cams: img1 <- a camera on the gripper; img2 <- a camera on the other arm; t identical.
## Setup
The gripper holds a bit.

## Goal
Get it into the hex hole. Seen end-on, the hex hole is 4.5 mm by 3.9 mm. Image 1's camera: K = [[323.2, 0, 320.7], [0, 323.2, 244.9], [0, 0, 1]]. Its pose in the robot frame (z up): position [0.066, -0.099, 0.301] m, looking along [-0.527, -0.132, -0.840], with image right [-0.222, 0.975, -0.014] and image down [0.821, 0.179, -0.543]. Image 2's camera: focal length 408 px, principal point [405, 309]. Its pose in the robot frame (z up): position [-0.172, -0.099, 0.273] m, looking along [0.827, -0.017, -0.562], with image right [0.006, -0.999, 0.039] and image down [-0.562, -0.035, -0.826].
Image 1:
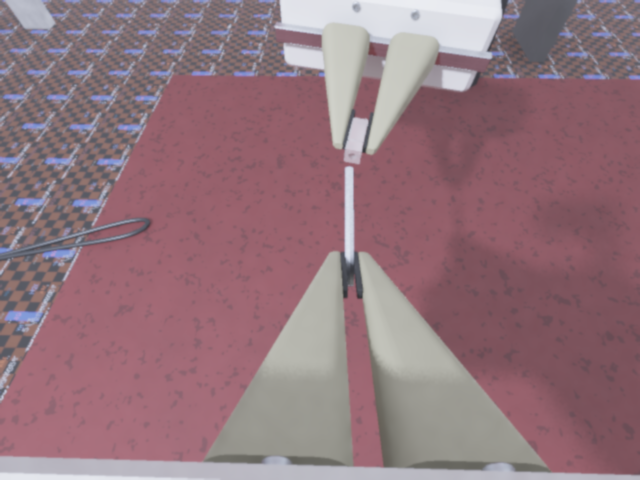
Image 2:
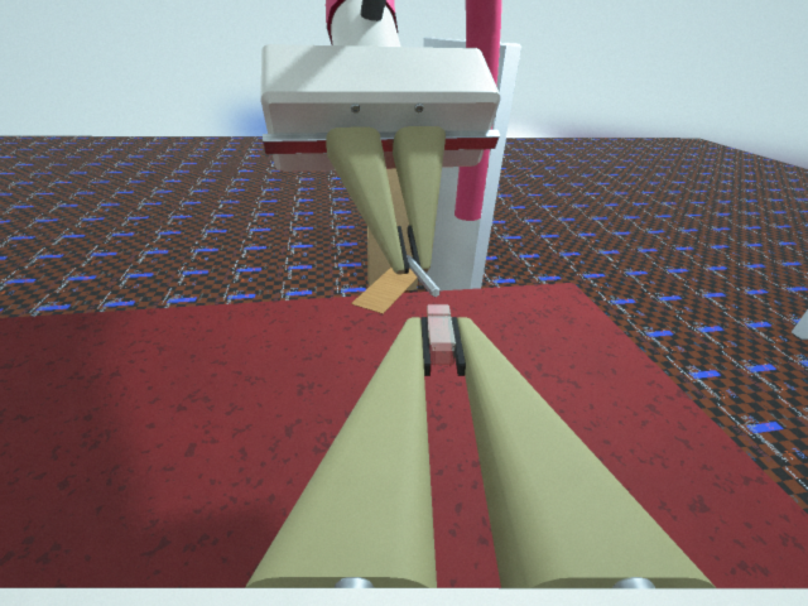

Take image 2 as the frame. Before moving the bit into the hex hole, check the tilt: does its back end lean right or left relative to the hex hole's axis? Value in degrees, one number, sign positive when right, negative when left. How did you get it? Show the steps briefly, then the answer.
Tip at [435, 292]
50 mm back along its center line: [408, 260]
If it were straight, that would be at [429, 242]
The difference has a component of 22.9 px left
At about 2.1 px/mm, that's 22.9 / 2.1 = 10.9 mm
Its back end leans asin(10.9 / 50) = 13° that way, so its tip points right
Final answer: -13
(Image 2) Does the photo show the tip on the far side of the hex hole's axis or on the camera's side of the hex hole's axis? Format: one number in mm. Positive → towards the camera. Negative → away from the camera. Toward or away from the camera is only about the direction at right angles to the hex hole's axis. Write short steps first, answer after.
Image 2: tip at [435, 292], hex hole at [437, 315]
Image 1: tip at [349, 168], hex hole at [352, 156]
Let g be the gap along the axis, d the offset away from image 2's camera, and s the offset to the right in image 2
s ≈ 0.4 mm
In image 2 it looks 8.3 mm out along the axis: 0.53 g - 0.85 d = 8.3
In image 1 it looks 5.5 mm out along the axis: 0.71 g + 0.7 d - 0.05 s = 5.5
Solving: g = 10.8 mm, d = -3.0 mm
Final answer: 3.0
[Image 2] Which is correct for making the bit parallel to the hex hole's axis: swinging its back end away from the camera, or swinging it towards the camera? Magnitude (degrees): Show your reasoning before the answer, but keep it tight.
Tip at [435, 292]
50 mm back along its center line: [408, 260]
If it were straight, that would be at [429, 242]
The difference has a component of 13.4 px away from the camera
At about 1.95 px/mm, that's 13.4 / 1.95 = 6.9 mm
Its back end leans asin(6.9 / 50) = 8° that way, so its tip points towards the camera
Final answer: Towards, 8°
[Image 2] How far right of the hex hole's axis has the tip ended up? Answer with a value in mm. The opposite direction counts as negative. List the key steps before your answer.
Tip at [435, 292], hex hole at [437, 315]
Gap along the axis ≈ 10.8 mm
Pushed straight in, it lands at [437, 307]
Its miss has a component of 1.1 px right
Scale that way ≈ 2.89 px/mm
Offset = 1.1 / 2.89 = 0.4 mm
Final answer: 0.4
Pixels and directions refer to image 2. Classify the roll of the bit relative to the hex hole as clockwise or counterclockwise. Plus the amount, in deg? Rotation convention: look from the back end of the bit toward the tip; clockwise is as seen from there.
Hard to tell from this view: probably between 5° clockwise and 27° counterclockwise. A closer look or another angle would help.
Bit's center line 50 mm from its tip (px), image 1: [349, 274]
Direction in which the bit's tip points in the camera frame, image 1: [0.02, -0.94, 0.33]
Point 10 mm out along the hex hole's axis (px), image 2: [435, 301]
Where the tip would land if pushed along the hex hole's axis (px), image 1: [353, 151]
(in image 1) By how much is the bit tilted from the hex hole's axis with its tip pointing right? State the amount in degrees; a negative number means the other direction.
-12
